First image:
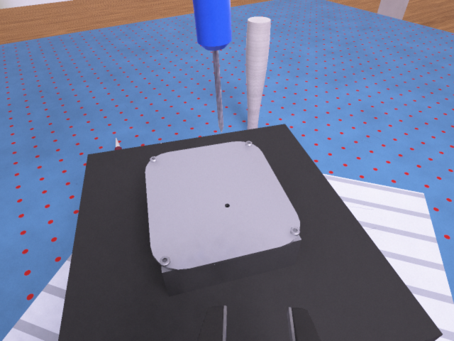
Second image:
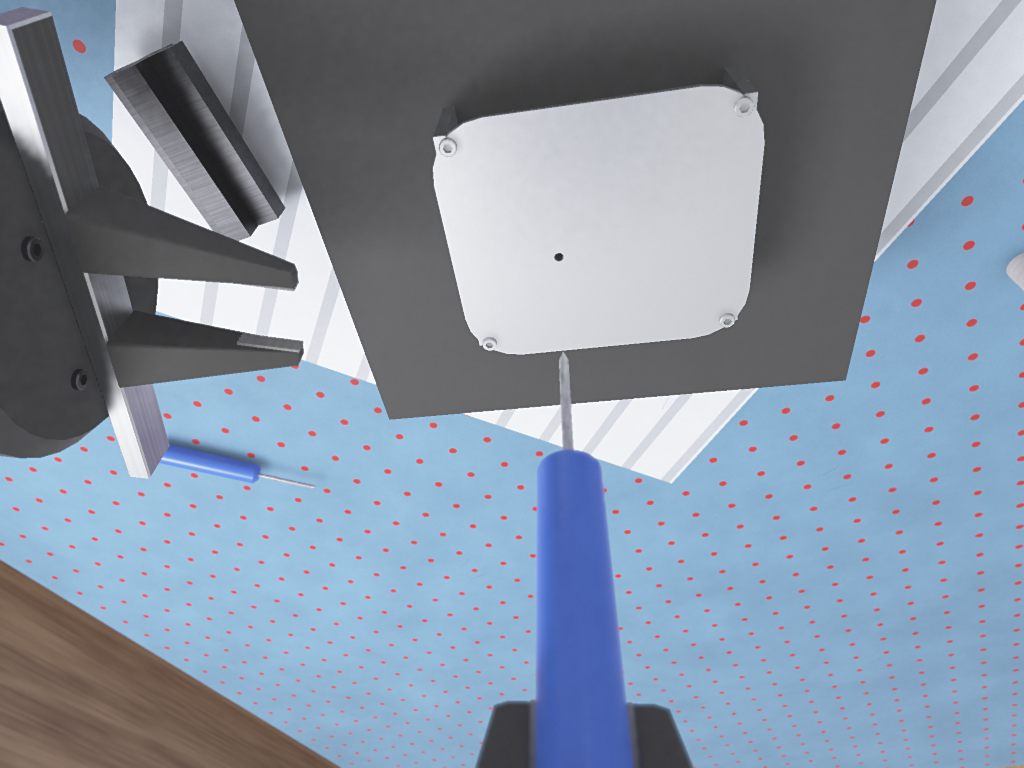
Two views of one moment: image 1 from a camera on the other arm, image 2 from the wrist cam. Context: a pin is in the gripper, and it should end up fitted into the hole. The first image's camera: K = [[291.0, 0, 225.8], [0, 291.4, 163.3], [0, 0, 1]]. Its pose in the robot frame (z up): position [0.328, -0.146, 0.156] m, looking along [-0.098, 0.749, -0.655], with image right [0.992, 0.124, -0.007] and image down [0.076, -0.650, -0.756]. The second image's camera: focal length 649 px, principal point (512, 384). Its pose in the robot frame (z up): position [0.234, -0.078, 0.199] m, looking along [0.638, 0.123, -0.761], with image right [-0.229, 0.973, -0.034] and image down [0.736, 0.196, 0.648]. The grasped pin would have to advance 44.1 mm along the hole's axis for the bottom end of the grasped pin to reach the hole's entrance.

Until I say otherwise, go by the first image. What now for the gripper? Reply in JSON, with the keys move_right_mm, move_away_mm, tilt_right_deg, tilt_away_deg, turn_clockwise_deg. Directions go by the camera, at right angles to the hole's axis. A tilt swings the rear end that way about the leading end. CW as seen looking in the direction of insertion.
{"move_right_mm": 2.0, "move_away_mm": 0.3, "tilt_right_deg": 3, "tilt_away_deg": 0, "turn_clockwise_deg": 0}
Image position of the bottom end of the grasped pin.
(221, 132)
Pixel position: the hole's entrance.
(227, 205)
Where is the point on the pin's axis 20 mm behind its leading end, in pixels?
(218, 85)
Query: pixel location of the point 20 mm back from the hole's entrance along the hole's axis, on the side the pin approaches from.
(227, 176)
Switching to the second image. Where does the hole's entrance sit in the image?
(558, 257)
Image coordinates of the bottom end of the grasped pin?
(563, 352)
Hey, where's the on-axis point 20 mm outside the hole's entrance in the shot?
(560, 298)
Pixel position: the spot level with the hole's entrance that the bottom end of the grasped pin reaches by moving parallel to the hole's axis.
(558, 250)
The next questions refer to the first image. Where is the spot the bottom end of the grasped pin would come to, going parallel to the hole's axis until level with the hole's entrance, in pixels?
(223, 206)
